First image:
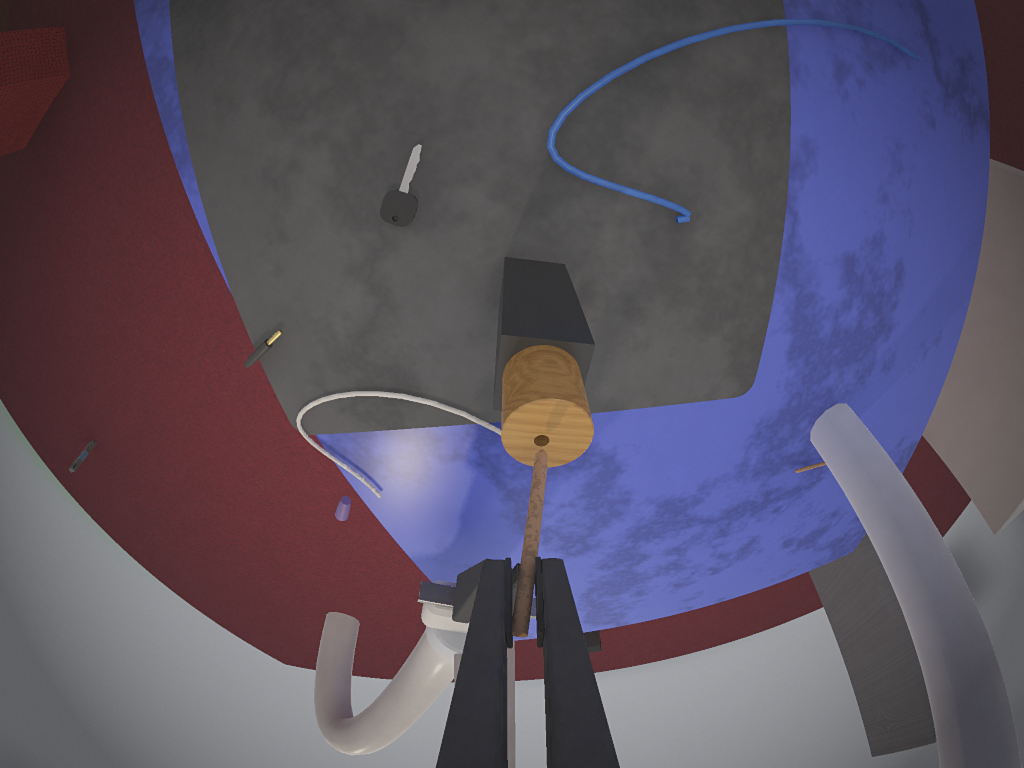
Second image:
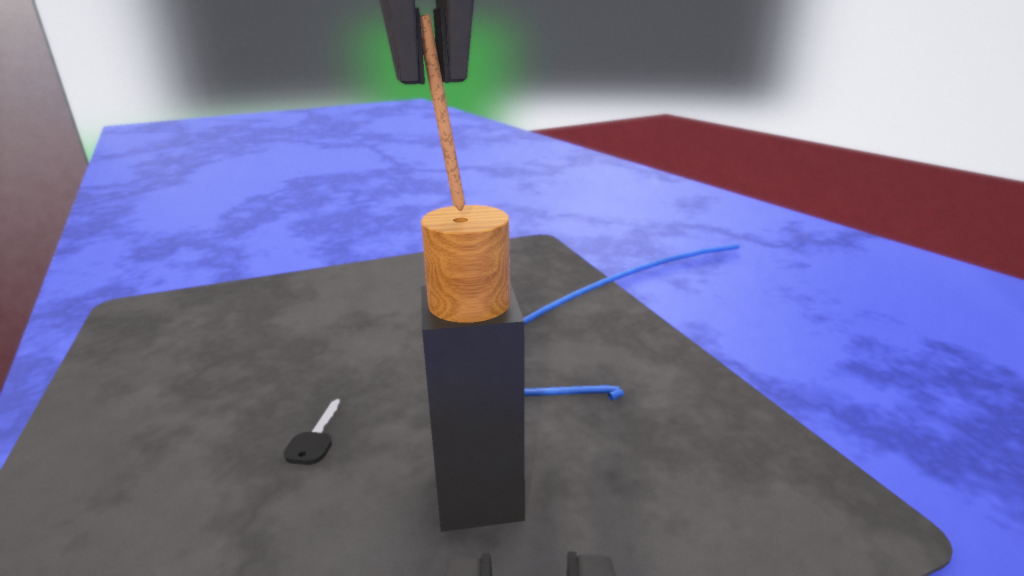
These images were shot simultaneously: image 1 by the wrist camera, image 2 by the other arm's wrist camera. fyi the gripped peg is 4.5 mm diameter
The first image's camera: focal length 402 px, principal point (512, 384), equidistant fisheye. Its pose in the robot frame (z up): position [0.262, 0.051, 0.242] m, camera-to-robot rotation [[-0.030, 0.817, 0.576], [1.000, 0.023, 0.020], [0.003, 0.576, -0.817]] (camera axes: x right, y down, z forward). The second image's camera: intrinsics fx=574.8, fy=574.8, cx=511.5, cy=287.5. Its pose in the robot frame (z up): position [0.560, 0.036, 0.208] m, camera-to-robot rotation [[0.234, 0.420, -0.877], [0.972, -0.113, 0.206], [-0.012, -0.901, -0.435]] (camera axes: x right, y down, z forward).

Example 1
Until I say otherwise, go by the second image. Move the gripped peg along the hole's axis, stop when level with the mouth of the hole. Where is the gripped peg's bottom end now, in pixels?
(461, 220)
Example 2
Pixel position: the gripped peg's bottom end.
(460, 210)
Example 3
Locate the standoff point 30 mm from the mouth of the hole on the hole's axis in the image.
(456, 137)
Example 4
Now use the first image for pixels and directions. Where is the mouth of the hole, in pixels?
(541, 440)
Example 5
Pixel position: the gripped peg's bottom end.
(542, 450)
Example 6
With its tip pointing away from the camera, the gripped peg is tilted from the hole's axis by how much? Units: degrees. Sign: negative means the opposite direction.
-2
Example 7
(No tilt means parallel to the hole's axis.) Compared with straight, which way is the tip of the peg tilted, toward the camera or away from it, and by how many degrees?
Toward the camera, 2°
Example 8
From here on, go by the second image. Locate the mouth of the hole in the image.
(460, 220)
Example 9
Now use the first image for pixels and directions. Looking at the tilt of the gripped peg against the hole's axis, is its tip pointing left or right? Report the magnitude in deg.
8° right
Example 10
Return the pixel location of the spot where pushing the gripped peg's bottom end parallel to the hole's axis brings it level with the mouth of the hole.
(541, 442)
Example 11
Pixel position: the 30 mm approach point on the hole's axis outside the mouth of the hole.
(547, 508)
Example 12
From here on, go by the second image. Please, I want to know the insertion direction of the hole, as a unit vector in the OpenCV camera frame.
[0.01, 0.90, 0.43]
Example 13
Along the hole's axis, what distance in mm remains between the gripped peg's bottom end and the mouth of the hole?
3.9 mm
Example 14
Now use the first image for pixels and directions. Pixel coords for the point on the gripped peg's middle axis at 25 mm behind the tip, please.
(535, 509)
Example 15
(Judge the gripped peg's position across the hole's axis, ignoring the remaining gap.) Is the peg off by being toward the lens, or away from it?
Away from the lens, 0.8 mm.
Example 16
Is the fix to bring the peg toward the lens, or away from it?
Toward the lens, 0.8 mm.
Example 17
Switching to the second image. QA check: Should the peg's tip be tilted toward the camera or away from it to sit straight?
The tip should be tilted 4° toward the camera.
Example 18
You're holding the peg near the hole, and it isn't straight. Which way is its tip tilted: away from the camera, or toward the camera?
away
